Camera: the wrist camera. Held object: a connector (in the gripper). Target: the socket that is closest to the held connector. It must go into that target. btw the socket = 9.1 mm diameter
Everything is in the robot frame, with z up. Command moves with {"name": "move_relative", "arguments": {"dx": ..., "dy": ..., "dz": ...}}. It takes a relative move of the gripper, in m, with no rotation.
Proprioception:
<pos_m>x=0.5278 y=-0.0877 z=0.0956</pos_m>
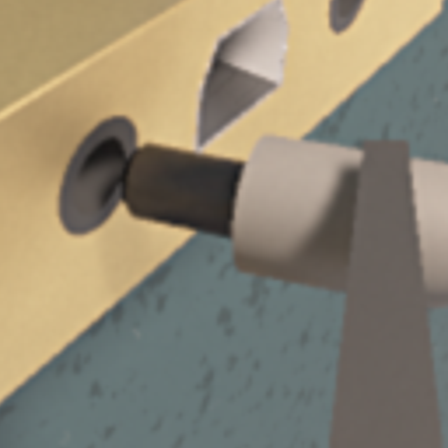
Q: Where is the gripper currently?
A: x=0.5278 y=-0.0877 z=0.0956
